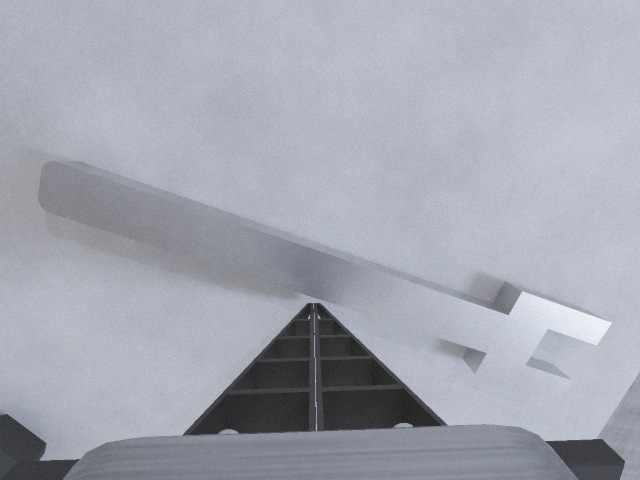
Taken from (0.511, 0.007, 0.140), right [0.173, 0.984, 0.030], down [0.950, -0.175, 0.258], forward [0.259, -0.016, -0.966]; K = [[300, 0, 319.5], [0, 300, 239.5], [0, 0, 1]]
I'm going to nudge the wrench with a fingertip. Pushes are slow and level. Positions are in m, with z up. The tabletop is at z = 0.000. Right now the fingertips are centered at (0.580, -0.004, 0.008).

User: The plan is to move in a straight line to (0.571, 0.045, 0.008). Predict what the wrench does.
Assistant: It slides along with almost no turn.

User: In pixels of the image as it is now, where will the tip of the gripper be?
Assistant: (411, 272)

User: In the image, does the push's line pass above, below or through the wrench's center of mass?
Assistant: Through it
